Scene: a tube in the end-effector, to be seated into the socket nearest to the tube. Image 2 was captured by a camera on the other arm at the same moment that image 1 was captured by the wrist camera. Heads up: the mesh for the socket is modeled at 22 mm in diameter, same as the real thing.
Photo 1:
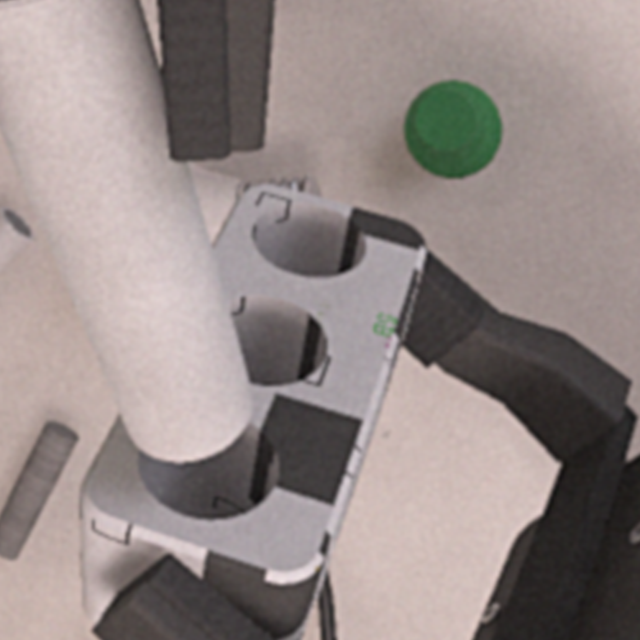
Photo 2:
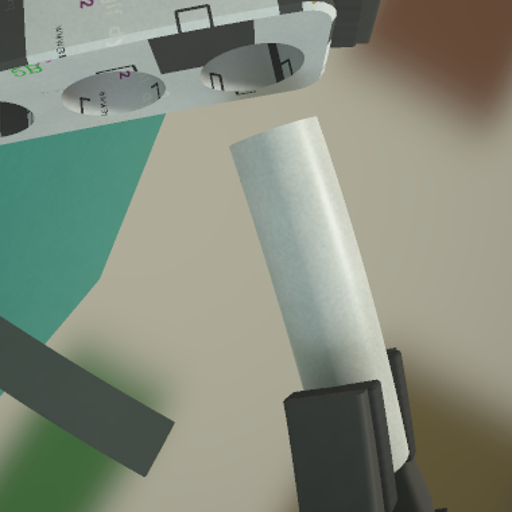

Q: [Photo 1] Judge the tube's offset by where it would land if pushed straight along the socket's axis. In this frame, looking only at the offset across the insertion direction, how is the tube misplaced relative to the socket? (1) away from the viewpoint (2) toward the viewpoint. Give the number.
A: 2
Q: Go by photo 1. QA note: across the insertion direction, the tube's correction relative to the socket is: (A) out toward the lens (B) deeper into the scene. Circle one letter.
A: B
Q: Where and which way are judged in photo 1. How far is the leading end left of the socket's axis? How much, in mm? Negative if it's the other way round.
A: +3.8
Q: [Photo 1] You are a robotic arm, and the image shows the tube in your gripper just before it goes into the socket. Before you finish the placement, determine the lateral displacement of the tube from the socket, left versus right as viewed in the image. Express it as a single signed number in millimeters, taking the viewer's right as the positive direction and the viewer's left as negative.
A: -3.8 mm
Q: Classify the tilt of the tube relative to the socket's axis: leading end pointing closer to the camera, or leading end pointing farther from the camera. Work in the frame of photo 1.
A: Farther
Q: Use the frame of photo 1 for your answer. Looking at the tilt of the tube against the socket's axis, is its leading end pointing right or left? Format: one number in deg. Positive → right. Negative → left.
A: +15
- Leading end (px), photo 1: [188, 408]
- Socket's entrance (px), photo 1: [208, 462]
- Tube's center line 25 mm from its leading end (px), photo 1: [147, 290]
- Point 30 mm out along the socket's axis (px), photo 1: [224, 322]
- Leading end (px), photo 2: [272, 132]
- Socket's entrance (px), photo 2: [252, 68]
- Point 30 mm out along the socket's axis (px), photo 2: [280, 212]
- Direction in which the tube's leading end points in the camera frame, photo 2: [-0.30, -0.95, 0.08]
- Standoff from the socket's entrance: 13.0 mm
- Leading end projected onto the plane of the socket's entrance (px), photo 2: [260, 74]
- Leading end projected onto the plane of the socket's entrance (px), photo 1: [183, 463]
